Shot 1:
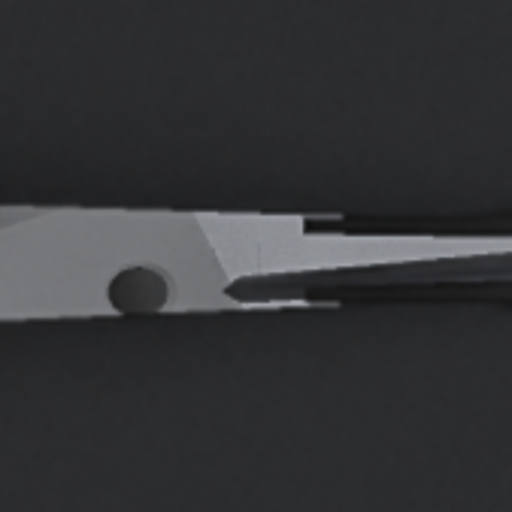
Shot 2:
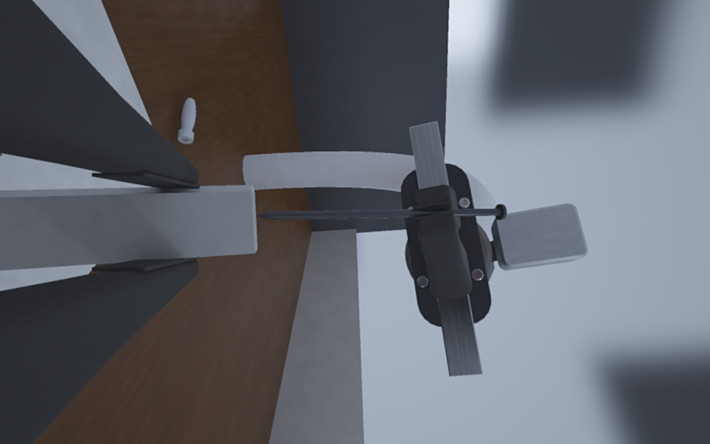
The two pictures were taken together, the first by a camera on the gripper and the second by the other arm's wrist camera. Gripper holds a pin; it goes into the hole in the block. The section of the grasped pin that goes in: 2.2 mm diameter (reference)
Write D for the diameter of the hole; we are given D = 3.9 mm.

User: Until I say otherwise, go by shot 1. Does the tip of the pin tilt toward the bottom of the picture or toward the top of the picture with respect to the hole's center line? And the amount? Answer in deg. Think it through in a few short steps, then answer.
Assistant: Tip at [224, 291]
30 mm back along its center line: [447, 273]
If it were straight, that would be at [433, 289]
The difference has a component of 16.1 px toward the top of the picture
At about 14.23 px/mm, that's 16.1 / 14.23 = 1.1 mm
Its back end leans asin(1.1 / 30) = 2° that way, so its tip points toward the bottom of the picture
Answer: down, 2 degrees
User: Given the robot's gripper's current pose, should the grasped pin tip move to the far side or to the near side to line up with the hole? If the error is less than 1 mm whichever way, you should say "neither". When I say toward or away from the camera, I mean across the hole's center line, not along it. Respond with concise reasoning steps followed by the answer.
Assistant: Shot 1: tip at [224, 291], hole at [140, 292]
Shot 2: tip at [256, 215], hole at [255, 221]
Let g be the gap along the axis, d the offset away from shot 1's camera, and s the offset downward in shot 1
s ≈ 0.0 mm
In shot 1 it looks 5.2 mm out along the axis: 0.36 g + 0.93 d = 5.2
In shot 2 it looks 0.2 mm out along the axis: 1.0 g + 0.01 d = 0.2
Solving: g = 0.1 mm, d = 5.5 mm
Answer: near side
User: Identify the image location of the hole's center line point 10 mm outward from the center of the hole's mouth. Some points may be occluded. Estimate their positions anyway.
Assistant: [203, 291]
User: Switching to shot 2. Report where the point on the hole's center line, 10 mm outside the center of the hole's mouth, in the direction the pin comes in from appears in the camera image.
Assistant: [292, 219]
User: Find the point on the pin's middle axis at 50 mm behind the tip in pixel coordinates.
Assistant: [432, 213]
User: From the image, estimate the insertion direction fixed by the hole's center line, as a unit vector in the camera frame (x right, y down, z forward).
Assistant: [-0.96, 0.05, -0.26]
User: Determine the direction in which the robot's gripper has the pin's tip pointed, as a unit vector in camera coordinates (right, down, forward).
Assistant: [-0.97, 0.02, -0.22]
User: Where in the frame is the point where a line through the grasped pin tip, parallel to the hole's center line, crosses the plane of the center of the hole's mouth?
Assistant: [255, 215]
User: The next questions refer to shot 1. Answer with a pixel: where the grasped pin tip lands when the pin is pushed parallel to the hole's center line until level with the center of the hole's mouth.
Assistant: [223, 291]
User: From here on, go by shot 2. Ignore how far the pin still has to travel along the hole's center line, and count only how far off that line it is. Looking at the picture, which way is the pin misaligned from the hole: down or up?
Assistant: Up
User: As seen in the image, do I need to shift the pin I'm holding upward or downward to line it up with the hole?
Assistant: downward
